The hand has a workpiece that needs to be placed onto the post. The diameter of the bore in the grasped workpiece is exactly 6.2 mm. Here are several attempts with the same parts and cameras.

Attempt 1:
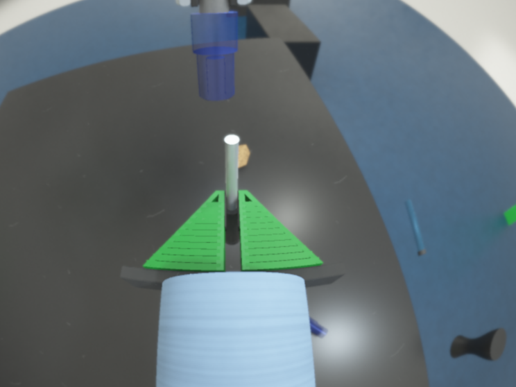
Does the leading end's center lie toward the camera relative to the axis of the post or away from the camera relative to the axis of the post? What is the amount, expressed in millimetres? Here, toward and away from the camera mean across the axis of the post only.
3 mm toward
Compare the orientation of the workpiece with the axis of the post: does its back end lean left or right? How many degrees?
1° left
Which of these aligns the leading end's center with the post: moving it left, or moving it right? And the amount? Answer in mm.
6 mm right
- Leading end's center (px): x=216, y=94
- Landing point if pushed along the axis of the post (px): x=218, y=143
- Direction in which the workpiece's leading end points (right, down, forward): [0.01, 0.82, 0.57]

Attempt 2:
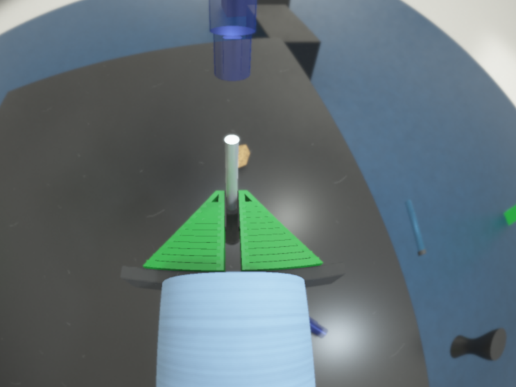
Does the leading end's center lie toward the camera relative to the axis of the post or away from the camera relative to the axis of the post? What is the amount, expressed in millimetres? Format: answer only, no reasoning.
0 mm
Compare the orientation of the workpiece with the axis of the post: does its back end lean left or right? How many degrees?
0°
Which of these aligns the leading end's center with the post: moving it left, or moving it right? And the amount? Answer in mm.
0 mm
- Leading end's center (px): x=232, y=74
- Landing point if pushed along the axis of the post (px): x=231, y=139
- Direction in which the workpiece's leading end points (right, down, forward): [-0.01, 0.76, 0.65]

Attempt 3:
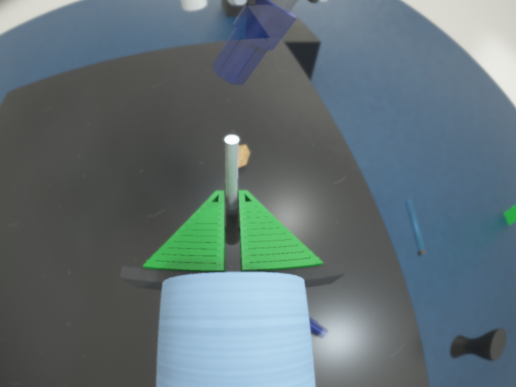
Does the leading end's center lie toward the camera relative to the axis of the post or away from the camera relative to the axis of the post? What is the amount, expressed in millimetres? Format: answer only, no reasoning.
2 mm toward
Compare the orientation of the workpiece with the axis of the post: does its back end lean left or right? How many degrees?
29° right
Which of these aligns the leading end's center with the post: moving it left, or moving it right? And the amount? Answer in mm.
1 mm right
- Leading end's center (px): x=228, y=73
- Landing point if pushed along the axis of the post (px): x=229, y=142
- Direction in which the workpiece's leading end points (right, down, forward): [-0.50, 0.59, 0.64]

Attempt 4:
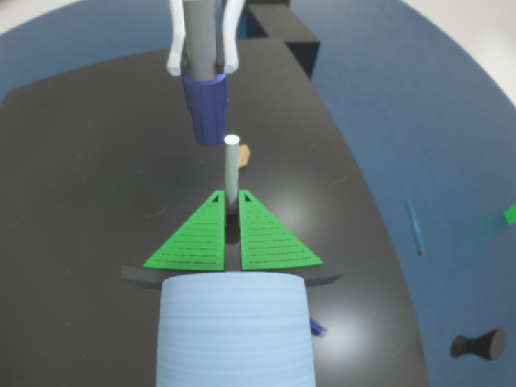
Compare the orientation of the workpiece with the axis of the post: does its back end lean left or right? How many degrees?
2° left
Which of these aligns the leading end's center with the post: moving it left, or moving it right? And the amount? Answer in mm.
9 mm right
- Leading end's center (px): x=210, y=137
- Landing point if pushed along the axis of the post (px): x=210, y=139
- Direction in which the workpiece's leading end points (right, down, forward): [0.02, 0.71, 0.70]

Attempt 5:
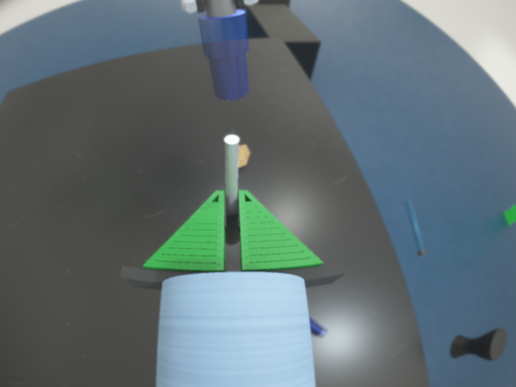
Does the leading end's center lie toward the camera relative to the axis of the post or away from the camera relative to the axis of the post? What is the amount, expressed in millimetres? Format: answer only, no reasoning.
0 mm
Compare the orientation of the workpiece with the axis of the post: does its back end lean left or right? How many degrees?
7° left
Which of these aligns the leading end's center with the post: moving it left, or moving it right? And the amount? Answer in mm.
0 mm
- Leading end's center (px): x=231, y=91
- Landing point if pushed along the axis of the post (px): x=231, y=139
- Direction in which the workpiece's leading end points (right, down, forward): [0.11, 0.75, 0.66]

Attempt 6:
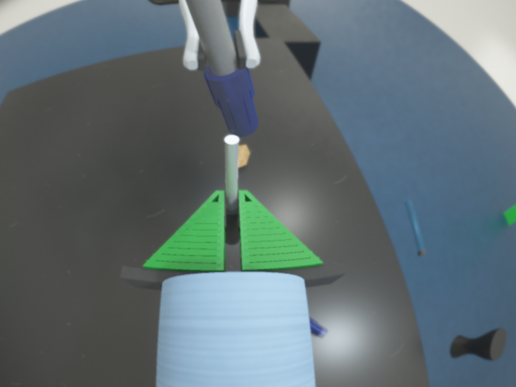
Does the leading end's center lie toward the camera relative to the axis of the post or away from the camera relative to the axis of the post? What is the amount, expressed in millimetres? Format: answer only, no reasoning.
2 mm away
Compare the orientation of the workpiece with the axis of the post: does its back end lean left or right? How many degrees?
14° left
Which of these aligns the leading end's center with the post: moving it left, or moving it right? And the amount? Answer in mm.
5 mm left
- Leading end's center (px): x=243, y=125
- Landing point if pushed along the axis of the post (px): x=242, y=137
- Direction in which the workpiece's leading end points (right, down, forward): [0.23, 0.60, 0.76]

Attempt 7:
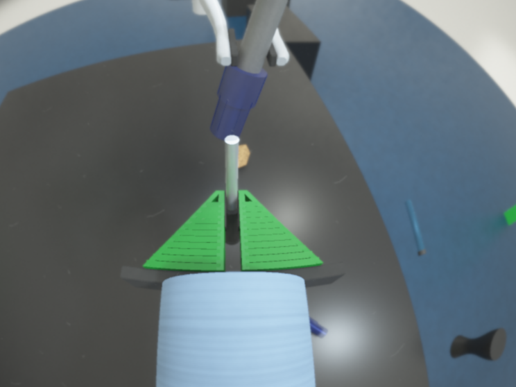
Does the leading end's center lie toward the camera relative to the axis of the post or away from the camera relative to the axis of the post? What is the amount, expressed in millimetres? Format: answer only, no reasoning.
0 mm
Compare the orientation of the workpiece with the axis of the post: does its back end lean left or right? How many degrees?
17° right
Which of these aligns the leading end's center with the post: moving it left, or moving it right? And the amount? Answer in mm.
3 mm right
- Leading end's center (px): x=224, y=131
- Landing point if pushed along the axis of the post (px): x=224, y=140
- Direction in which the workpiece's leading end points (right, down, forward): [-0.29, 0.74, 0.60]
